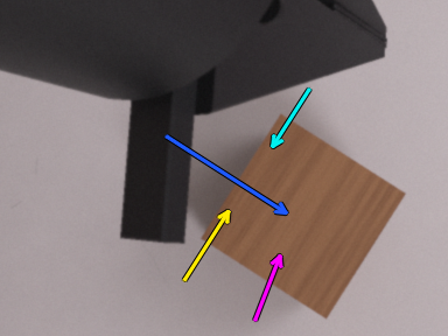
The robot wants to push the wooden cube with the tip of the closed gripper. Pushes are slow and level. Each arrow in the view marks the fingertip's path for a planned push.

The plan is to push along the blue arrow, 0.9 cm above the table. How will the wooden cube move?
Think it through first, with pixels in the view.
The push goes from (166, 136) to (285, 212).
In the view, it goes mostly right.
The center of mass is at (297, 216).
The push's line passes through the center of mass.
Pushing right, through the center of mass, slides it with almost no turn.
Answer: It slides along with almost no turn.
